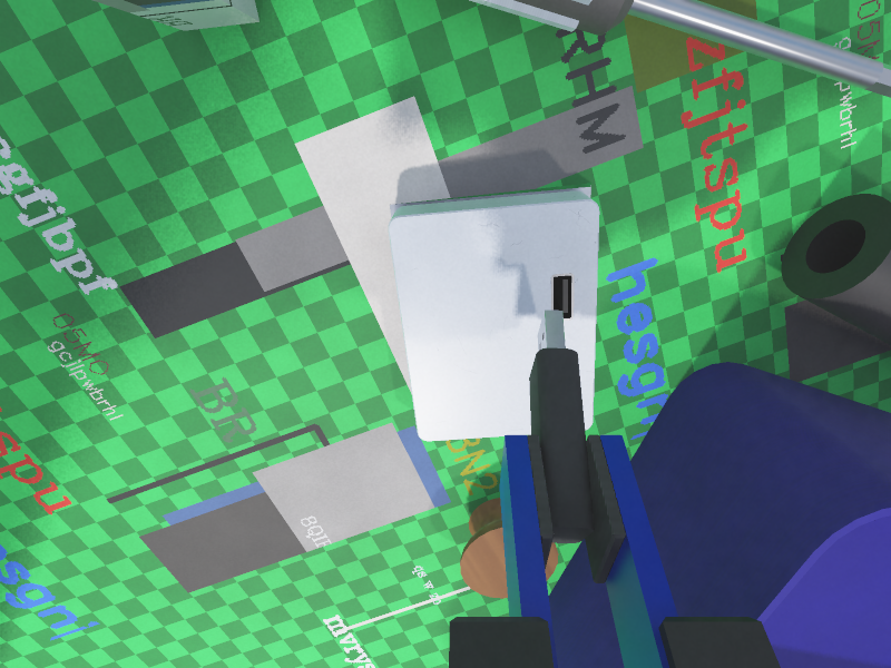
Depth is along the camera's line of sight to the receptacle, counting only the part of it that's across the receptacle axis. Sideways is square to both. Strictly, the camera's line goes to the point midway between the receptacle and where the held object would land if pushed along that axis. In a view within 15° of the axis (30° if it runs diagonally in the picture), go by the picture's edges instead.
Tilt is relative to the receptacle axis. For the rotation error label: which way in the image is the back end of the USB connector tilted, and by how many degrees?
Left, 16°

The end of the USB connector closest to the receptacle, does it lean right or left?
It leans right.

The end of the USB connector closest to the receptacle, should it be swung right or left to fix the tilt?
It should be swung left.

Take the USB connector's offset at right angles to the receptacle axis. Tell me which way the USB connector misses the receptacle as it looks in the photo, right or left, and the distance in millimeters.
Left, 5.6 millimeters

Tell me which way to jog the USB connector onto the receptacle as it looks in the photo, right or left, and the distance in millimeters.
Right, 5.6 millimeters

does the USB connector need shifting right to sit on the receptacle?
yes

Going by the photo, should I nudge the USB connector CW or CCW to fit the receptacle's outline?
Nudge it 6° CCW.

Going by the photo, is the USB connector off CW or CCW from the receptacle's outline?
It's off 6° CW.

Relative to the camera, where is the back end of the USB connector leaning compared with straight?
Away from the camera
